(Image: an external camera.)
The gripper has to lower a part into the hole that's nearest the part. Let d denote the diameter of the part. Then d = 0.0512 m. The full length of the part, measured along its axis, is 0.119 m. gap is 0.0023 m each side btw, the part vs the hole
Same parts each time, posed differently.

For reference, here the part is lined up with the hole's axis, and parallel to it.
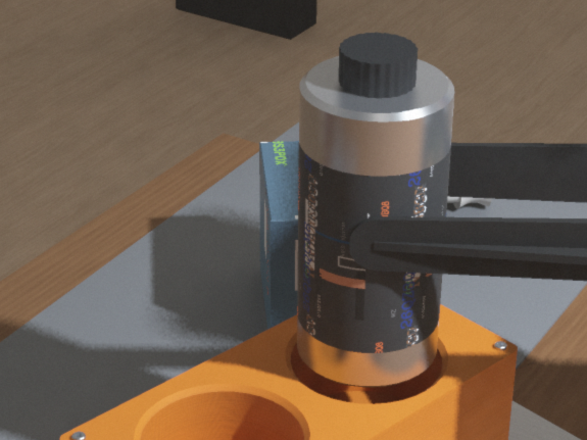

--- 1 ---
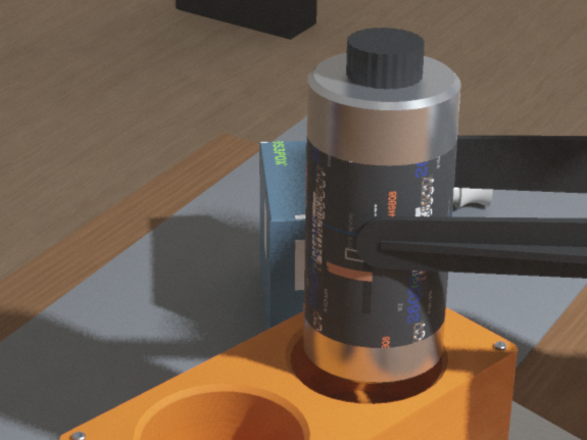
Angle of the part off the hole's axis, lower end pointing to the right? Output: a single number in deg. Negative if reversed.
0

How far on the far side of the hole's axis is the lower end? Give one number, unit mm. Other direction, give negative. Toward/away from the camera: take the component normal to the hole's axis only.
+1.3

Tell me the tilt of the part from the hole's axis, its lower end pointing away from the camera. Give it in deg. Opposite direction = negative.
-3
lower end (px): [372, 349]
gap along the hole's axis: 2.0 mm

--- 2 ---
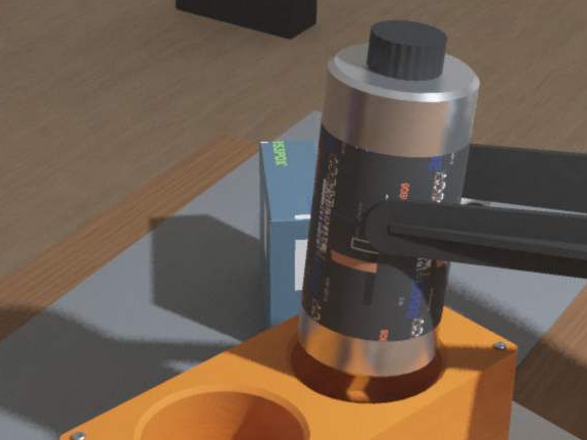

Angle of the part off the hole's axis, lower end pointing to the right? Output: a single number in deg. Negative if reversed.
-5

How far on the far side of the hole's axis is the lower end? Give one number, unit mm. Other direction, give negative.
+0.2

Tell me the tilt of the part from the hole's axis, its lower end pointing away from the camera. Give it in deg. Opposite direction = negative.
-5
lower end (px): [366, 344]
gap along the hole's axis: 4.9 mm

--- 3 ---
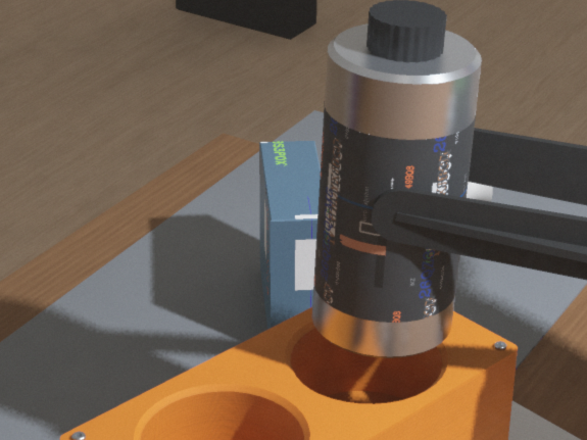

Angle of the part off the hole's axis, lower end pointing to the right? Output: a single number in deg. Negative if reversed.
-2

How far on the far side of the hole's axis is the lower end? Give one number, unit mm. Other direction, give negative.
+4.6

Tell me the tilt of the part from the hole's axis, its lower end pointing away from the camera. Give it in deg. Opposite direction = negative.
-2
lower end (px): [381, 323]
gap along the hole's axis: 11.4 mm

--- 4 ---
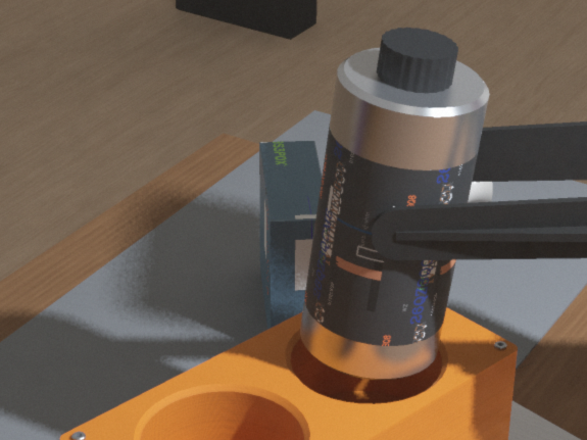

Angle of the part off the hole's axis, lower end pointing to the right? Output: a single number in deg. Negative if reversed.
-6

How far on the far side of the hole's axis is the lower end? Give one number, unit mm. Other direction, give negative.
+3.5

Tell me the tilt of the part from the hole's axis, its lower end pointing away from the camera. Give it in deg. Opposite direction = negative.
-1
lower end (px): [368, 342]
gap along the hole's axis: 3.3 mm

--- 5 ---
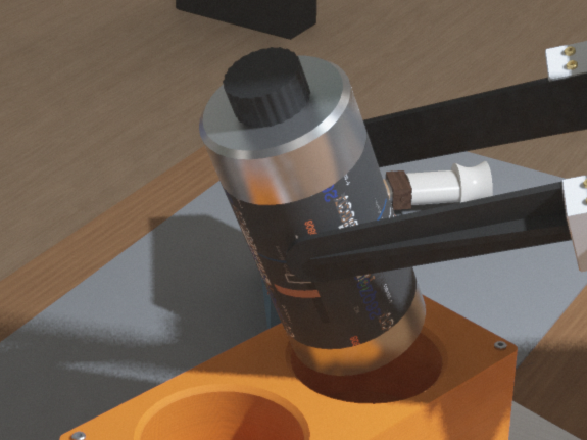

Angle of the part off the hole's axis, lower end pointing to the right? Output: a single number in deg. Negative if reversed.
+16

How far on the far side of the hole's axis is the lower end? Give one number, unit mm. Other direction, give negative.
+6.3

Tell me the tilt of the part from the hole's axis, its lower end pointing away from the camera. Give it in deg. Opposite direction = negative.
+12
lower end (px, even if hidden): [359, 326]
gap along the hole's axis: 8.4 mm

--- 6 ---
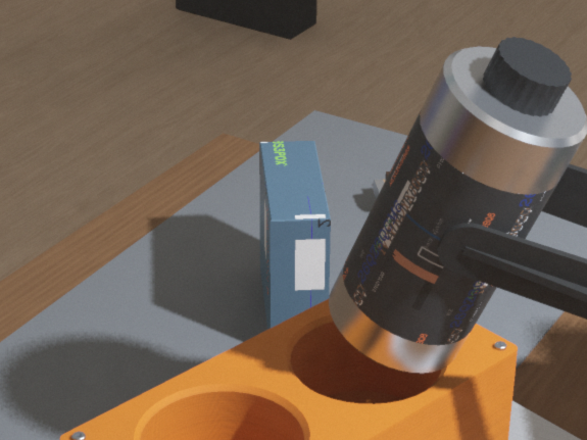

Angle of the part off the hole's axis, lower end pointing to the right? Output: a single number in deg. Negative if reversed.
-20

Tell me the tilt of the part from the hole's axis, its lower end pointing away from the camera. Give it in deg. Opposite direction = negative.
+7
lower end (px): [392, 325]
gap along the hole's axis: 13.7 mm

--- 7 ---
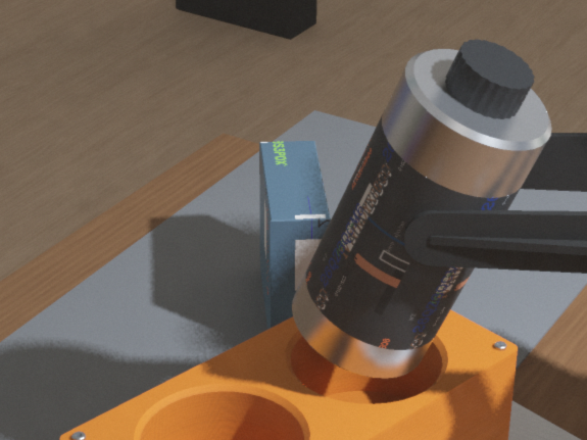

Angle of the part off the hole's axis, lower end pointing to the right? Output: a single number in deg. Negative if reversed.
-20

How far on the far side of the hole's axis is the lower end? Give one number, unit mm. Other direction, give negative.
-5.4

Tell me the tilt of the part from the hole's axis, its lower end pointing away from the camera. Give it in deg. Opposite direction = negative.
+7
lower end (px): [356, 329]
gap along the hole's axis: 14.7 mm
